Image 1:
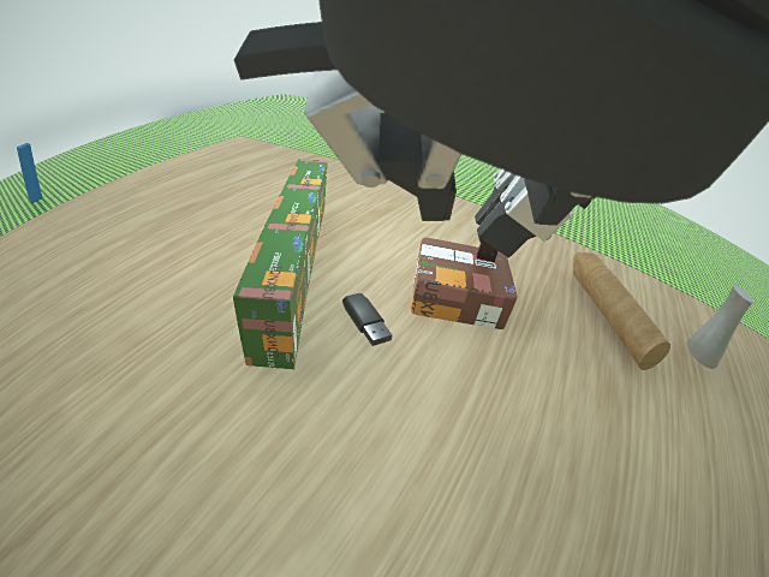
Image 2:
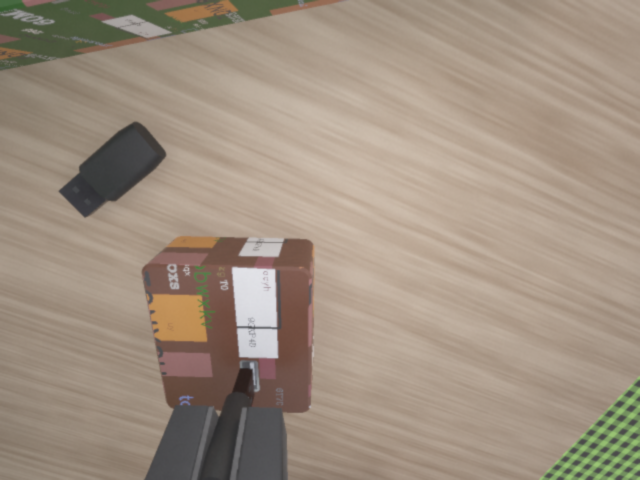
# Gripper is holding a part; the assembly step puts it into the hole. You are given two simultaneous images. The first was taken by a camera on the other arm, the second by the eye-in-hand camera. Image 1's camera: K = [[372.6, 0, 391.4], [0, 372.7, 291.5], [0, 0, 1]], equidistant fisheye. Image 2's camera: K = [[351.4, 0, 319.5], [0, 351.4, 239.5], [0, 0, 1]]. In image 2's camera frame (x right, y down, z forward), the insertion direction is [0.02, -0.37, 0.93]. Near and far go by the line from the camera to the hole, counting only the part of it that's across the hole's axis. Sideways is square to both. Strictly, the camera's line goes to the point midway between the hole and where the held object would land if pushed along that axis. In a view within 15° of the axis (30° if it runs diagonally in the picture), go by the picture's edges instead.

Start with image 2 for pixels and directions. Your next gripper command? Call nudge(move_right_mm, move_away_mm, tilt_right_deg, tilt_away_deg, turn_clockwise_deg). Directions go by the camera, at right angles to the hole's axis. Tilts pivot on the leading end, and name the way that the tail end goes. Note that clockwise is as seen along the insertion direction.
nudge(0.2, 1.0, 0, 0, 0)
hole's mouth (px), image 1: [485, 264]
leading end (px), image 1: [485, 258]
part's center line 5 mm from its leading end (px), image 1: [487, 252]
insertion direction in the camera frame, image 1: [-0.13, 0.79, 0.60]
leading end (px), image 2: [247, 381]
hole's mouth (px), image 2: [249, 376]
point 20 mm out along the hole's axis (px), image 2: [236, 424]
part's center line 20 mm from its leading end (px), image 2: [232, 432]
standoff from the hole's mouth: 3.7 mm
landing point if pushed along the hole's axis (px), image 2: [249, 373]
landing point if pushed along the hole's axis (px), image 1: [484, 263]
